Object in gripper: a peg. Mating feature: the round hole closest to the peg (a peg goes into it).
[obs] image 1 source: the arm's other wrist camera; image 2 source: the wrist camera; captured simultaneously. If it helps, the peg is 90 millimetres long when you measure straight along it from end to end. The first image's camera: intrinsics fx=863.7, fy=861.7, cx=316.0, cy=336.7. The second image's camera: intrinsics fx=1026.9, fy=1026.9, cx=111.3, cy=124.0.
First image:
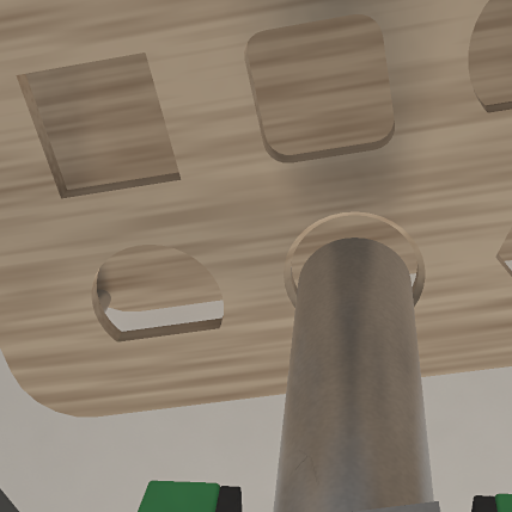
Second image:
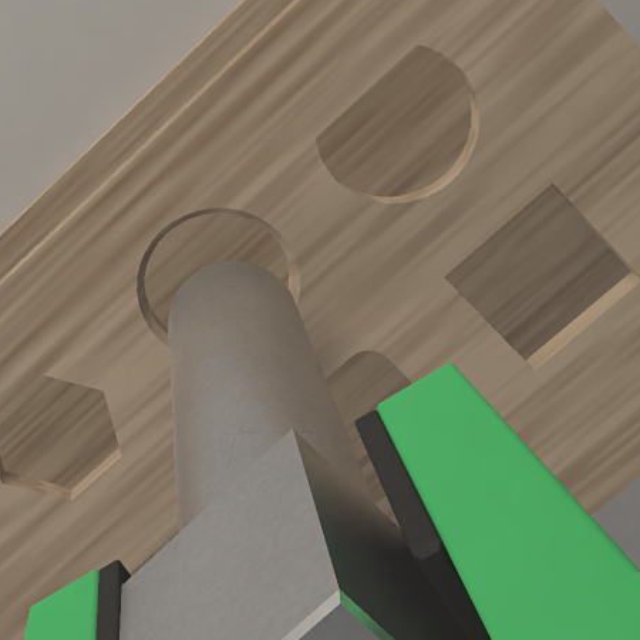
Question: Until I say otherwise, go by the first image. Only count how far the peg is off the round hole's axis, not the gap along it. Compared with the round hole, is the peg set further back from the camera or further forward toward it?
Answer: Further forward
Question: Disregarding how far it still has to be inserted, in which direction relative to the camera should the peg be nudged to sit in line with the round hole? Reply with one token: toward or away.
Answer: away
